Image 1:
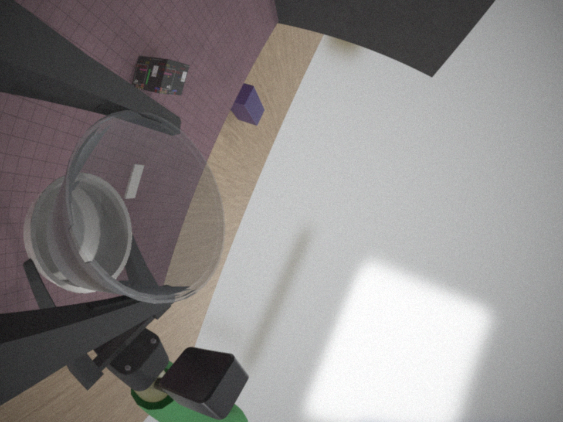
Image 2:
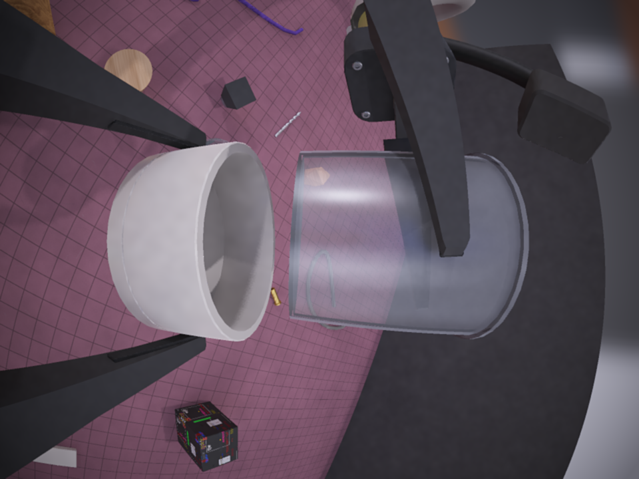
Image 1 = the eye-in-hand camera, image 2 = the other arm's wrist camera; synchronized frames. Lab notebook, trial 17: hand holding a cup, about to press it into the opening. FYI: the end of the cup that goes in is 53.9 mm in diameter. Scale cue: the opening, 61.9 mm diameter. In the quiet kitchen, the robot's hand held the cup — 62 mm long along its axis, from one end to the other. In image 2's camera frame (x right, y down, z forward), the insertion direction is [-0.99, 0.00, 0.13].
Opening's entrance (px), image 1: (85, 232)
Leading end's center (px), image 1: (94, 236)
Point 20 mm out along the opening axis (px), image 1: (98, 230)
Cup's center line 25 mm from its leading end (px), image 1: (114, 225)
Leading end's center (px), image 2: (295, 234)
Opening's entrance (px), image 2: (248, 241)
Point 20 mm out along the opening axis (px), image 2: (304, 241)
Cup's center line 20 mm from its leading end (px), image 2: (356, 238)
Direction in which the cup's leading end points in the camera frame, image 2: [-1.00, -0.06, -0.04]
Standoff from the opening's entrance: 0.017 m
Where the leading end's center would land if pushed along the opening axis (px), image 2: (246, 235)
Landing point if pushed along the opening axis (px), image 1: (83, 237)
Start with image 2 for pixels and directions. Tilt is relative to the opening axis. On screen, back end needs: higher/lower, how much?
Higher, 4°
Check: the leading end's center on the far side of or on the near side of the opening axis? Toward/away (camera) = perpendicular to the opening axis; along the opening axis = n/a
Near side
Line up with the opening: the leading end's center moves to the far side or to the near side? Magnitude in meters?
0.002 m to the far side
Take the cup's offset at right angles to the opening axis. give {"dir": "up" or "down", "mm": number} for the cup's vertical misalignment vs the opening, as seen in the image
{"dir": "up", "mm": 2}
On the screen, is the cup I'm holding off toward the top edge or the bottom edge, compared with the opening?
top
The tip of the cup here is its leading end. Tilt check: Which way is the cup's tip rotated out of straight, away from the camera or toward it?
The tip is rotated 9° toward the camera.
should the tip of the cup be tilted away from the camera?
yes
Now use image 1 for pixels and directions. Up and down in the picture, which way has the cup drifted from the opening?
Down
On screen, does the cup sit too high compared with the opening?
No
